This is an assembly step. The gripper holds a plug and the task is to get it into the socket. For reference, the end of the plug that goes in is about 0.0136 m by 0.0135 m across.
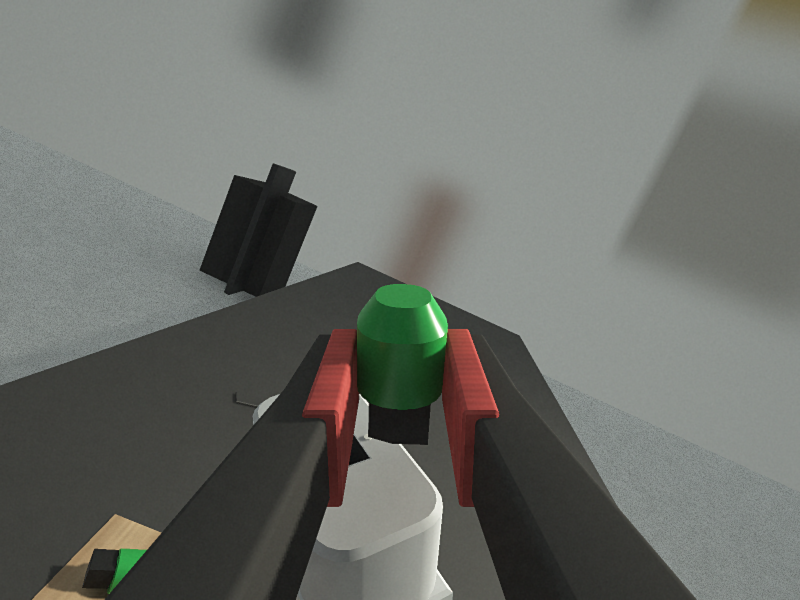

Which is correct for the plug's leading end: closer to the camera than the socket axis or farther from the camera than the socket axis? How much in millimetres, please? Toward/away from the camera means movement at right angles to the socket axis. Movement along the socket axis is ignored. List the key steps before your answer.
Tip at (397, 425), socket at (331, 449)
Gap along the axis ≈ 8.7 mm
Pushed straight in, it lands at (396, 454)
Its miss has a component of 5.5 px closer to the camera
Scale that way ≈ 2.8 px/mm
Offset = 5.5 / 2.8 = 2.0 mm
Answer: Closer, 2.0 mm
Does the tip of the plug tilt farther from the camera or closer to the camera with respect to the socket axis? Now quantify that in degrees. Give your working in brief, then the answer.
Tip at (397, 425)
30 mm back along its center line: (402, 312)
If it were straight, that would be at (402, 312)
The difference has a component of 0.0 px farther from the camera
At about 2.04 px/mm, that's 0.0 / 2.04 = 0.0 mm
Its rear end leans asin(0.0 / 30) = 0° that way
Answer: 0°
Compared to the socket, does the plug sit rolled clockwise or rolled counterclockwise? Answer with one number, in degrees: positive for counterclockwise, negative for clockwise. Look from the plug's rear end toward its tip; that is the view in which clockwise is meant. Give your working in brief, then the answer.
Across its tip, its midline runs from (369, 424) to (426, 426)
Matched to the socket, that would run from (372, 433) to (422, 417)
So it's rolled about 29° clockwise
Answer: -29
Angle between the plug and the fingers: 83°
